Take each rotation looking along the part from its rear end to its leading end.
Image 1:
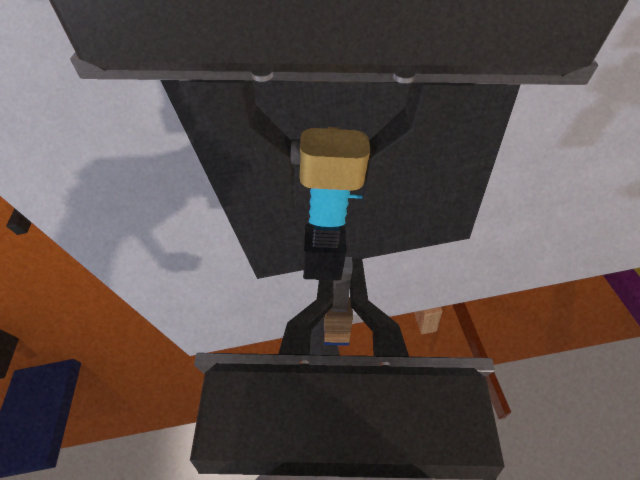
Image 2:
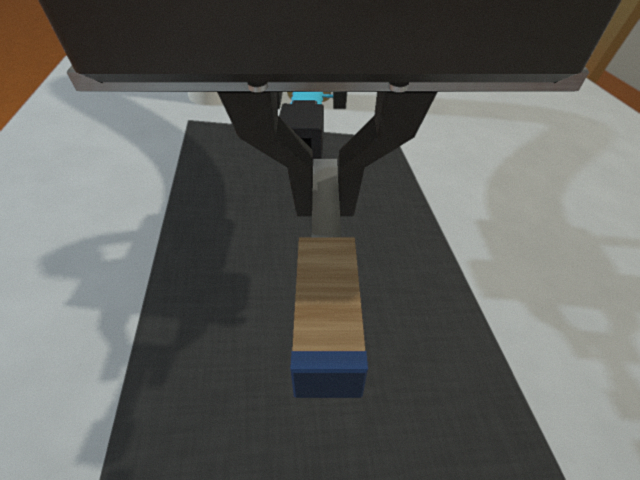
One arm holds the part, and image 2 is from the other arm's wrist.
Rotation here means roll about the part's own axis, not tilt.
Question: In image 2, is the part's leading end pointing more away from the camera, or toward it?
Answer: Toward
